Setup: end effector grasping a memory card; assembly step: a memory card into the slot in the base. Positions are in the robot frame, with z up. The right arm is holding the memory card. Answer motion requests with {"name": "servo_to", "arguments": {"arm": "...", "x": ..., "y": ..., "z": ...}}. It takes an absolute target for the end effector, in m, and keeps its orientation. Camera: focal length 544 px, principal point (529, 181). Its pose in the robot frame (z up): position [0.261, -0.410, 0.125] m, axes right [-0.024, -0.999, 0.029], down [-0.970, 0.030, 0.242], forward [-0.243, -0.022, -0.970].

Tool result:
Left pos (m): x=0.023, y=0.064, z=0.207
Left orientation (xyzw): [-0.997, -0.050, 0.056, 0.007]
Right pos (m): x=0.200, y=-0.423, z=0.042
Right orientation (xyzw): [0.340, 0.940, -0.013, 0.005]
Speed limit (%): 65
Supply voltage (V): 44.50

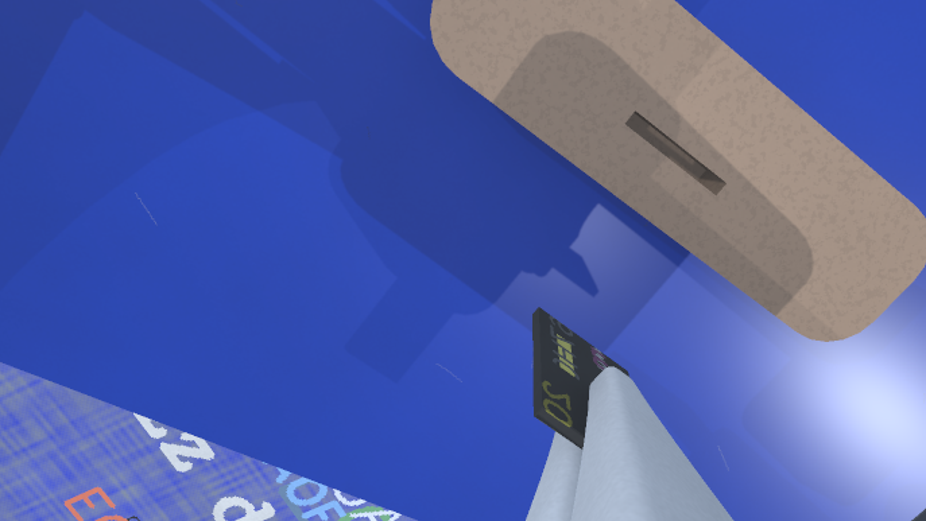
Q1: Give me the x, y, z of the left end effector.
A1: x=0.023, y=0.064, z=0.207
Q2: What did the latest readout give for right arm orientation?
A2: [0.340, 0.940, -0.013, 0.005]
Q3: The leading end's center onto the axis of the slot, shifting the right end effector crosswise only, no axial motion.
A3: {"name": "servo_to", "arguments": {"arm": "right", "x": 0.238, "y": -0.444, "z": 0.042}}
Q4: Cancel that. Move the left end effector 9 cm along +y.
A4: {"name": "servo_to", "arguments": {"arm": "left", "x": 0.023, "y": 0.154, "z": 0.207}}
